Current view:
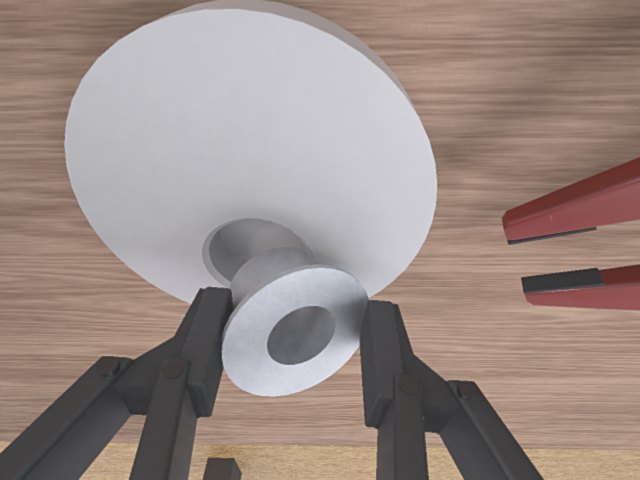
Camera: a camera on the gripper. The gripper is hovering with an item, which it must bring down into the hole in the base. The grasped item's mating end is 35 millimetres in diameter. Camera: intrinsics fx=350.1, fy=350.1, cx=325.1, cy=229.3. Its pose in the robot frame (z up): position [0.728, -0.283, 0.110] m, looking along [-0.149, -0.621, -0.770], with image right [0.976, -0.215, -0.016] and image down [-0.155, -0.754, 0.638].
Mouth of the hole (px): (258,262)
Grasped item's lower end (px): (277,290)
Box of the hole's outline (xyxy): [207, 223, 308, 294]
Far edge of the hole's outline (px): (253,294)
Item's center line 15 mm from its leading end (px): (291,316)
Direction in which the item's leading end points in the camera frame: [-0.42, -0.42, 0.81]
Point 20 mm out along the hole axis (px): (248,305)
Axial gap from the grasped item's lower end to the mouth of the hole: 10 mm
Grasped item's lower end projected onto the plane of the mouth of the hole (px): (280,269)
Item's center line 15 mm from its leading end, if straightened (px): (271,326)

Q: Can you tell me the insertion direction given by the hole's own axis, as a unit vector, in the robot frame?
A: [0.00, 0.00, -1.00]

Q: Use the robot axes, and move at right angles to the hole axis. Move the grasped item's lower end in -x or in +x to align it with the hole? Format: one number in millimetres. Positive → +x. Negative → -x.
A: -7

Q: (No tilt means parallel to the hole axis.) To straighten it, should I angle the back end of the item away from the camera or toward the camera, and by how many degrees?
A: Away from the camera, 18 degrees

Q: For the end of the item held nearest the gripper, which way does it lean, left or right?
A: right

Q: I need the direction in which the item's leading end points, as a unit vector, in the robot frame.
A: [-0.46, -0.10, -0.88]

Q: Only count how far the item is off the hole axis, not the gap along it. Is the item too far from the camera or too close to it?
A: Too far from the camera, by 2 mm.

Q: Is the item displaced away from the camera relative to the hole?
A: Yes
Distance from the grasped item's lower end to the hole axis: 9 mm
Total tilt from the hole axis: 28°
